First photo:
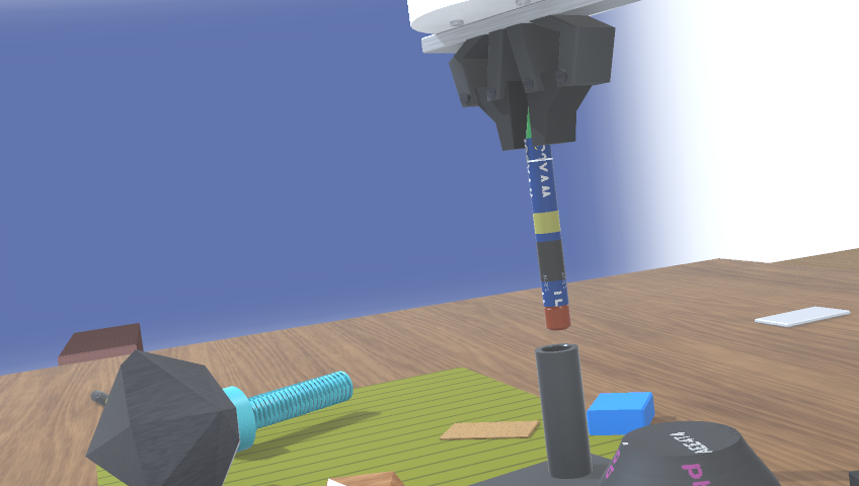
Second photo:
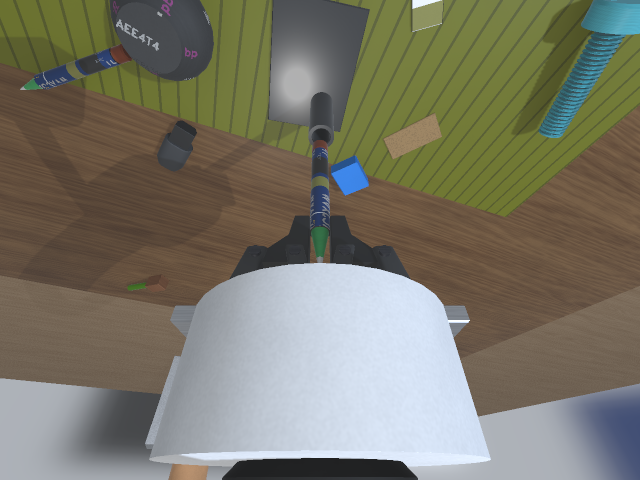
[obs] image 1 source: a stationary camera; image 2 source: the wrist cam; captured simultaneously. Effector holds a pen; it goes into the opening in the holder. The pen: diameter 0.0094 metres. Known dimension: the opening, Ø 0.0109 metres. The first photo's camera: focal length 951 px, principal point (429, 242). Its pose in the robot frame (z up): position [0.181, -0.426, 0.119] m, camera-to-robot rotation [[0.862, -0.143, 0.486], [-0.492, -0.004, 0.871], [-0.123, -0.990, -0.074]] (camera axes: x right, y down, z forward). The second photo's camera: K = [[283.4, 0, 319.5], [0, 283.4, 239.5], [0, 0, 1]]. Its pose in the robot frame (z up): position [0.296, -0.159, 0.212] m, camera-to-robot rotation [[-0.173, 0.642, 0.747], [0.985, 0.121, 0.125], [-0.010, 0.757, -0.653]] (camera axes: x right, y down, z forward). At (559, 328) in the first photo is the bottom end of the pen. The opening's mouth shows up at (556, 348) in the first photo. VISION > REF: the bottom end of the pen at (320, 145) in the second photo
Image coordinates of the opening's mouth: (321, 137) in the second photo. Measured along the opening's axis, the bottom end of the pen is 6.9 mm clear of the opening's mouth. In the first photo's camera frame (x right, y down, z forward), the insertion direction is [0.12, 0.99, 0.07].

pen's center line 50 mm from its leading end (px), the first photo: (543, 193)
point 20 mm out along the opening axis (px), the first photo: (550, 294)
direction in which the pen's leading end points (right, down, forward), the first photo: [0.12, 0.99, 0.06]
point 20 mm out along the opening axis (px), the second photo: (320, 155)
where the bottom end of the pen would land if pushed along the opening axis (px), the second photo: (320, 139)
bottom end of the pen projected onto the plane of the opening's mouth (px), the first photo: (561, 347)
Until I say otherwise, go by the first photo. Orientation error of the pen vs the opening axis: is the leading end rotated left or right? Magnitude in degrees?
0.0°
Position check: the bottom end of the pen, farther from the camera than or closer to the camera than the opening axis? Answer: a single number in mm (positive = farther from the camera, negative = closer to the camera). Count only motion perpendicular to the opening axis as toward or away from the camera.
0.8
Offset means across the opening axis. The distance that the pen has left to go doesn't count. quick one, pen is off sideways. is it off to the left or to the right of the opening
to the right
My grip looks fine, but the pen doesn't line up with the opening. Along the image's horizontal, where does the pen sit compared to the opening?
To the right of it.
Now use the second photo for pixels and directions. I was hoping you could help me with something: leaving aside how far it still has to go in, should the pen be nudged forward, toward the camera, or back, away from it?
forward
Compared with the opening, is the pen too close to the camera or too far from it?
Too far
